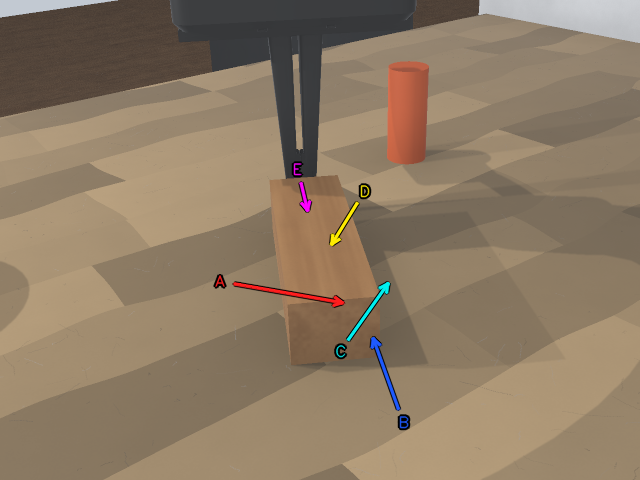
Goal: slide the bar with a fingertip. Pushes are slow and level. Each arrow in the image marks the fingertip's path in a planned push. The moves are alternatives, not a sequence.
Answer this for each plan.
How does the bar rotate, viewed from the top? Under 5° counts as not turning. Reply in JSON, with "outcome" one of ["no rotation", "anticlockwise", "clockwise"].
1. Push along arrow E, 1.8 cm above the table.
{"outcome": "no rotation"}
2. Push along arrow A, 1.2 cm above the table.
{"outcome": "anticlockwise"}
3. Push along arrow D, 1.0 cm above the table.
{"outcome": "anticlockwise"}
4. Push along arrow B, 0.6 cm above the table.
{"outcome": "no rotation"}
